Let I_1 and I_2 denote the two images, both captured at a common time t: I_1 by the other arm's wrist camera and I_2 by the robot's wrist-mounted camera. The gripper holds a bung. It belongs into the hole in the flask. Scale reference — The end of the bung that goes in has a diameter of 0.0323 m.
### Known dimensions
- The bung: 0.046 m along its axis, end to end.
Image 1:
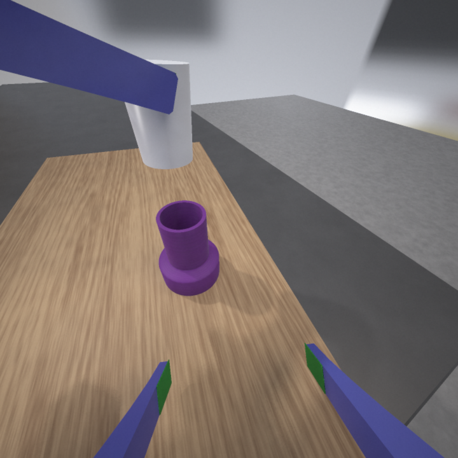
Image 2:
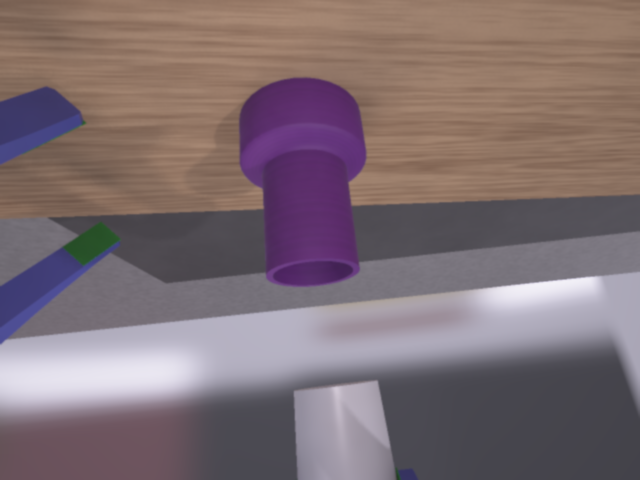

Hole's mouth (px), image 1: [181, 215]
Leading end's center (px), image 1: [168, 158]
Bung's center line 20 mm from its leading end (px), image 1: [162, 122]
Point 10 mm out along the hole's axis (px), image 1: [179, 204]
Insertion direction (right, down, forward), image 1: [-0.02, 0.71, 0.71]
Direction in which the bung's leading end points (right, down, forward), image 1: [-0.04, 0.73, 0.68]
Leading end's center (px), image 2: [335, 385]
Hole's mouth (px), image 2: [313, 274]
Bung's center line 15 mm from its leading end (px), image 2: [341, 430]
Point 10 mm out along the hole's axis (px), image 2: [315, 298]
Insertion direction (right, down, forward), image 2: [-0.09, -0.93, 0.36]
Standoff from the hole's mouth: 42.7 mm
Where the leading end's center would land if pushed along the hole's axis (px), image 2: [325, 272]
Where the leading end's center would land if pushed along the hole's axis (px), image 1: [179, 211]

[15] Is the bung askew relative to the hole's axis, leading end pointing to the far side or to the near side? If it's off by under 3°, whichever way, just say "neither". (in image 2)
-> neither

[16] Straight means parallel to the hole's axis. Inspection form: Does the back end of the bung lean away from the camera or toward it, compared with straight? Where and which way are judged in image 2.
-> The back end leans 2° away from the camera.

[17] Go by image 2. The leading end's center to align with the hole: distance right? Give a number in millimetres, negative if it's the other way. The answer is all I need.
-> -4.7

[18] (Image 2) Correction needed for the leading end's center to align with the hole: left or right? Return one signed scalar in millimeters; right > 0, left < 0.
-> -4.7

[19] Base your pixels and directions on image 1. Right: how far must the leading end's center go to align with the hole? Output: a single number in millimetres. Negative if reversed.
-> 1.3

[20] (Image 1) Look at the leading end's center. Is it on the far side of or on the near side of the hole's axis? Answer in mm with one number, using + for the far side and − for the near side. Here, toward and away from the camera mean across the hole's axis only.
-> 4.6

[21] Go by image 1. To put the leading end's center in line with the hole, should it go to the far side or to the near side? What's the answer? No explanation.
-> Near side

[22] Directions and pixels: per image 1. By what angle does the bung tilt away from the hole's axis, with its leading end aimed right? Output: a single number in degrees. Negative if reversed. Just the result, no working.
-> -2

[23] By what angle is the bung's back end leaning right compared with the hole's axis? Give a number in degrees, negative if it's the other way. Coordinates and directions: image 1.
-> 2
